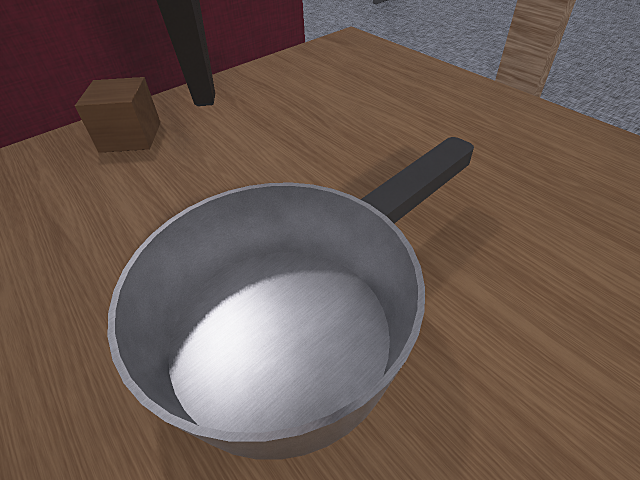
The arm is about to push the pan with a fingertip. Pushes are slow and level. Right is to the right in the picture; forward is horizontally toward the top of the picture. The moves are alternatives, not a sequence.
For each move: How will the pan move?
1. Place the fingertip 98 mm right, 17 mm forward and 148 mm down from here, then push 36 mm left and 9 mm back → It slides along with almost no turn.
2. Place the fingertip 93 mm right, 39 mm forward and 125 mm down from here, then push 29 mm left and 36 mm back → It slides, and turns clockwise by about 15° (seen from above).
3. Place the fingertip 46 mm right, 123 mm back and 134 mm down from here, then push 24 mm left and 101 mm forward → It slides along with almost no turn.
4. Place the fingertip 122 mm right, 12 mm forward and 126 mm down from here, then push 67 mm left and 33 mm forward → It slides, and turns counterclockwise by about 20° (seen from above).
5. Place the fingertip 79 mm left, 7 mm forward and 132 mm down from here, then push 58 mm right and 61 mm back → It slides, and turns counterclockwise by about 35° (seen from above).
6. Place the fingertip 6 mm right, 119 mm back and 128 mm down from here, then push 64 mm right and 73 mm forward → It slides, and turns counterclockwise by about 30° (seen from above).
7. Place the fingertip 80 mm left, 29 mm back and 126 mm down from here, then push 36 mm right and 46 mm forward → It slides, and turns clockwise by about 20° (seen from above).
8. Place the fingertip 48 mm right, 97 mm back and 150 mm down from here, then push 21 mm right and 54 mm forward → It slides, and turns counterclockwise by about 25° (seen from above).
